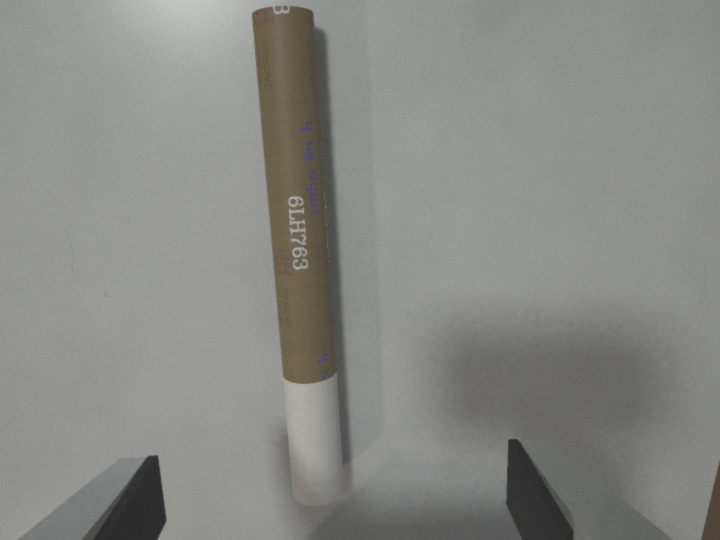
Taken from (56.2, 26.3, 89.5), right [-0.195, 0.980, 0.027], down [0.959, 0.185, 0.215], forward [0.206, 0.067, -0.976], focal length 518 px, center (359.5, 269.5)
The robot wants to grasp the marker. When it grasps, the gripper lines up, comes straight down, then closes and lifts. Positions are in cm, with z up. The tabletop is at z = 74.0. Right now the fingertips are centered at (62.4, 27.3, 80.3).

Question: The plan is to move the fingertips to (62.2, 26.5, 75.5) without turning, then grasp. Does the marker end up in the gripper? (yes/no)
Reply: no

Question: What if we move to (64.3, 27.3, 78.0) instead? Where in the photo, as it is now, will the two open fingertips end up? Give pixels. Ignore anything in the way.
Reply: (186, 495) and (458, 482)

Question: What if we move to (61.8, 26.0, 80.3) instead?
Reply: (101, 450) and (451, 435)

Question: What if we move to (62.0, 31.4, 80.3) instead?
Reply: (369, 503) and (703, 487)

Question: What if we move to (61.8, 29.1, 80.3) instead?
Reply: (261, 477) and (602, 462)

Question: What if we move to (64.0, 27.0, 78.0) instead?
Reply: (175, 482) and (449, 470)

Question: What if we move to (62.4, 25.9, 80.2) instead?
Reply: (96, 473) and (439, 457)

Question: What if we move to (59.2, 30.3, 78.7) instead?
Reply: (345, 338) and (653, 325)
